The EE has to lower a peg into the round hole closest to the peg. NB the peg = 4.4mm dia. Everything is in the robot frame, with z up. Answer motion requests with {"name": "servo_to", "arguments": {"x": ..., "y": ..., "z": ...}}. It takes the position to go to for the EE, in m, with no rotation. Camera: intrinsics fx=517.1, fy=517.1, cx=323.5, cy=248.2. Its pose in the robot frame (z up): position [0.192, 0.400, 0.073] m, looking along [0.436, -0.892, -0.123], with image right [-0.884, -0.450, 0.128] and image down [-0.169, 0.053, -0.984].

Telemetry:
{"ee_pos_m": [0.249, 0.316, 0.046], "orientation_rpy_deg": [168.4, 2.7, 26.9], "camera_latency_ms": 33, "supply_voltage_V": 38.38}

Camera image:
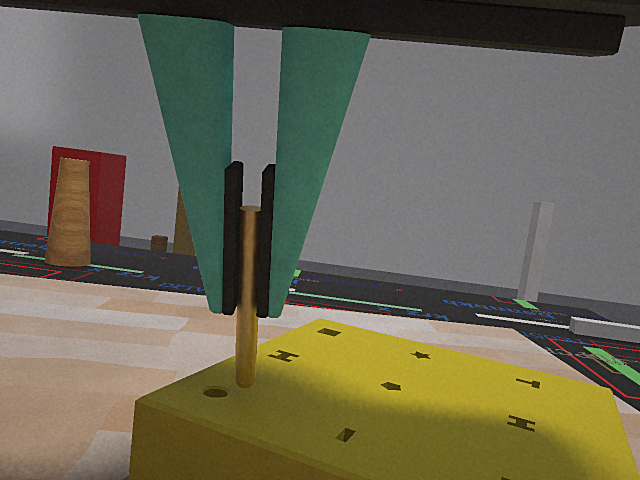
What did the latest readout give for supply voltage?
38.38 V
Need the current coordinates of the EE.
[0.249, 0.316, 0.046]
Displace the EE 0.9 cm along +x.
{"name": "servo_to", "arguments": {"x": 0.258, "y": 0.316, "z": 0.046}}
